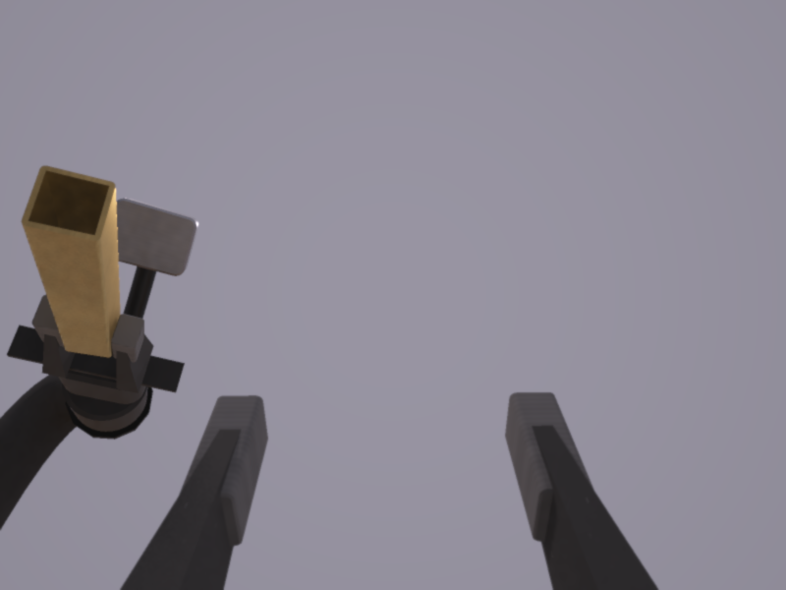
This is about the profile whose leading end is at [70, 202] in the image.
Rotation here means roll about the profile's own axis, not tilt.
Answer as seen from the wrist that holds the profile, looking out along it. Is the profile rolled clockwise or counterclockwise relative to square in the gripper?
Clockwise
